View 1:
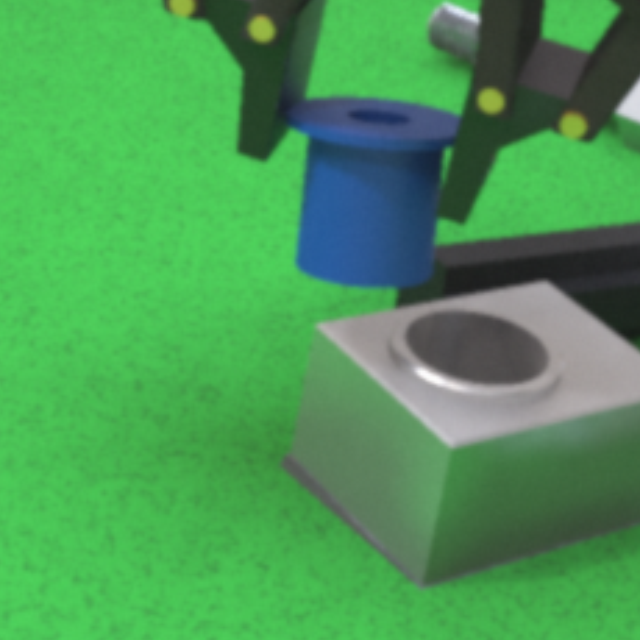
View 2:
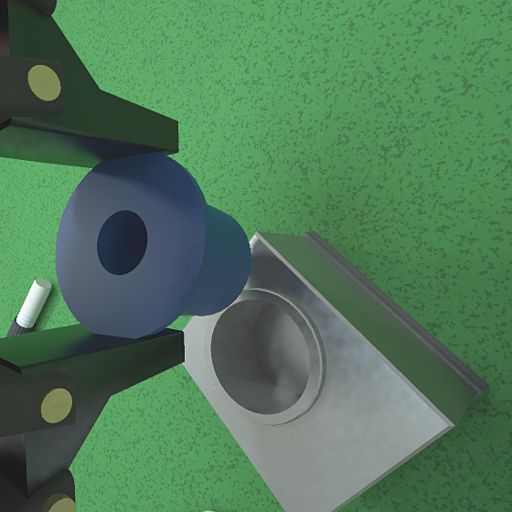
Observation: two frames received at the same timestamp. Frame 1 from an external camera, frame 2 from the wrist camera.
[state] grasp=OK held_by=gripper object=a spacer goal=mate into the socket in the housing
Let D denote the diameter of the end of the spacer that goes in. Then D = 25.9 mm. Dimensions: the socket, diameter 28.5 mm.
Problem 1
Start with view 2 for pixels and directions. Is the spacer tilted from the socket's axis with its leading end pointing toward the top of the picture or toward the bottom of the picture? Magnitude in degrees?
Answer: 4.7 degrees down

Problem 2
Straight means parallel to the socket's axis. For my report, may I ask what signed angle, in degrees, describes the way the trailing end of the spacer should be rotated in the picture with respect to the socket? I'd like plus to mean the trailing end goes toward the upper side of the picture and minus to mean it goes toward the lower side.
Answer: -4.7°

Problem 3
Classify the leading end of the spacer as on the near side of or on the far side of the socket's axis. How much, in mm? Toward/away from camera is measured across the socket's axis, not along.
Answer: 2 mm to the far side

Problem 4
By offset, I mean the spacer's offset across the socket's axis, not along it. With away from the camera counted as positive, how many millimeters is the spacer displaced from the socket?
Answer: 2 mm

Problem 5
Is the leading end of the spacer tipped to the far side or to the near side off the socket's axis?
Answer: Far side
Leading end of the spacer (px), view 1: [363, 267]
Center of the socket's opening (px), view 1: [477, 346]
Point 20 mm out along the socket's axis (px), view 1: [497, 254]
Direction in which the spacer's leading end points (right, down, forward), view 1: [-0.11, 0.98, 0.13]
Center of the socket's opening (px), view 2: [255, 356]
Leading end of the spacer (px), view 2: [200, 261]
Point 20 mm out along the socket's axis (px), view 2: [206, 370]
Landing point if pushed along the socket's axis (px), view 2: [233, 261]
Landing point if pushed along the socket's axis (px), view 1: [351, 331]

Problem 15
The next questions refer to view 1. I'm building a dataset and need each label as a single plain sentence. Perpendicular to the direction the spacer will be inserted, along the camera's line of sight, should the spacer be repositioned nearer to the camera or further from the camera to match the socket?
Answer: It should be repositioned further from the camera.
